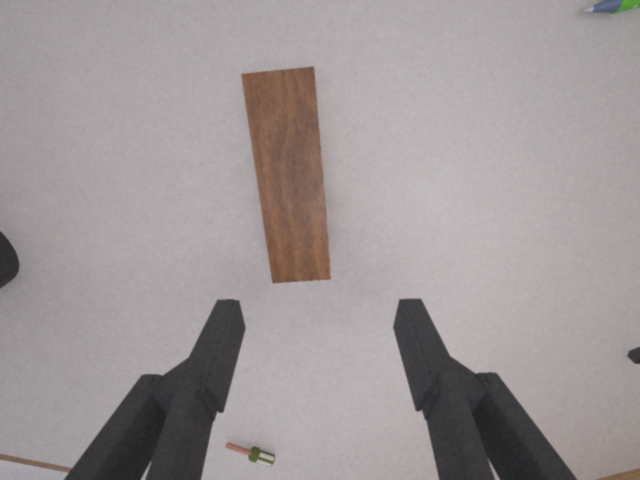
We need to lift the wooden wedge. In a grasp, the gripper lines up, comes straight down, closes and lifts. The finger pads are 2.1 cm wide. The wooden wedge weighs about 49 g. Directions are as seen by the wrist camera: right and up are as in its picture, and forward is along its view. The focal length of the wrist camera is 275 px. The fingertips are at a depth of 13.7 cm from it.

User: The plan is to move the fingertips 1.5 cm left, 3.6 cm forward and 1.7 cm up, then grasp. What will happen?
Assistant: It's held firmly, and lifts cleanly.

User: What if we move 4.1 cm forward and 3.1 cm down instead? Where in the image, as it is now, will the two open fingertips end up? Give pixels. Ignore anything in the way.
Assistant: [260, 345] and [377, 344]

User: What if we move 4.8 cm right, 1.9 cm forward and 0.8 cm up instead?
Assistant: [336, 291] and [470, 290]
